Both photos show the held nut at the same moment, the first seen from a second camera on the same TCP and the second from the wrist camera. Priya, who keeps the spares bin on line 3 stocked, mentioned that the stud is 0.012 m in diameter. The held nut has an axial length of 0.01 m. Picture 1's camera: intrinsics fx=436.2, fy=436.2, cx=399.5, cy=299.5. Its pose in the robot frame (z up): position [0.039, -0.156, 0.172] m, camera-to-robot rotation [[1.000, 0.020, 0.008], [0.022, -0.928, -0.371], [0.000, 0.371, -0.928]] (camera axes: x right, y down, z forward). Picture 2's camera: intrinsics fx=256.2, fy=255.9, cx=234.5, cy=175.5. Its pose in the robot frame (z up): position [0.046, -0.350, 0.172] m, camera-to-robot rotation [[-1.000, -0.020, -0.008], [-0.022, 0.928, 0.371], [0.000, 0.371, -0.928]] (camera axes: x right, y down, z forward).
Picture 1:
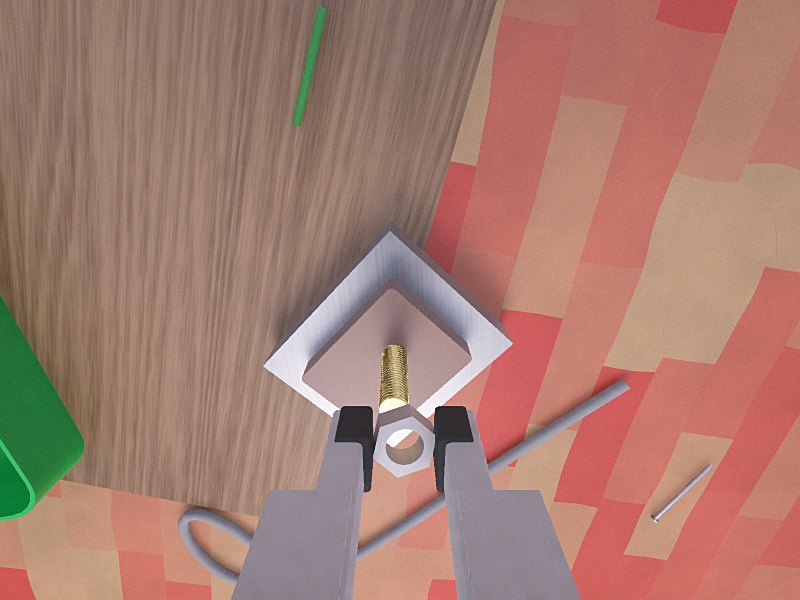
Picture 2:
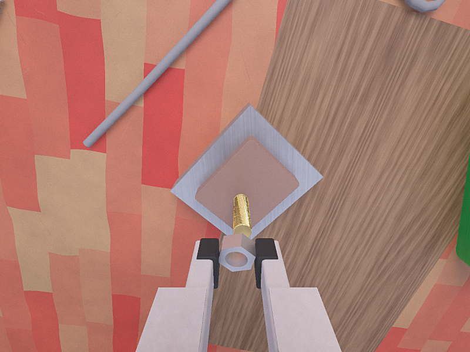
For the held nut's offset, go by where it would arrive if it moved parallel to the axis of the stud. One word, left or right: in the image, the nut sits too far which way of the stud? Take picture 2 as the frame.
left
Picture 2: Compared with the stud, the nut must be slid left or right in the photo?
Right
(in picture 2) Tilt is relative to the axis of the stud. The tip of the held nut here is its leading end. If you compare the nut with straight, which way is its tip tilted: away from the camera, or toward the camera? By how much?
Toward the camera, 11 degrees
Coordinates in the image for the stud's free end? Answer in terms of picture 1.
[393, 410]
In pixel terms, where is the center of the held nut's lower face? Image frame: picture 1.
[401, 432]
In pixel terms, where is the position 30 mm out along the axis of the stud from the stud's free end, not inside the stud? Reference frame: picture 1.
[392, 468]
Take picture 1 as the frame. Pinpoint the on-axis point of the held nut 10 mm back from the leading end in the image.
[404, 447]
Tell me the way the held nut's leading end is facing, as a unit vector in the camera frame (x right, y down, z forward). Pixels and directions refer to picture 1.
[-0.10, -0.19, 0.98]
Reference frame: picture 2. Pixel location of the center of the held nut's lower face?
[237, 245]
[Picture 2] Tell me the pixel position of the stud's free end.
[242, 232]
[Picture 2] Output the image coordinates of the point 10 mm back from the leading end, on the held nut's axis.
[236, 259]
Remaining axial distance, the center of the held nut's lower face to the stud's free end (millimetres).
13.1 mm
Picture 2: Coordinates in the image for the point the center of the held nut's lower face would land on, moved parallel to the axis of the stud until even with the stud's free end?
[237, 232]
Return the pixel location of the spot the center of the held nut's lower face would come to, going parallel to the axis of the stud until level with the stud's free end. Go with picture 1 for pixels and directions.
[401, 409]
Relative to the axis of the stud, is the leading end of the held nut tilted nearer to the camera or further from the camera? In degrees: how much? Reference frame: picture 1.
11 degrees further
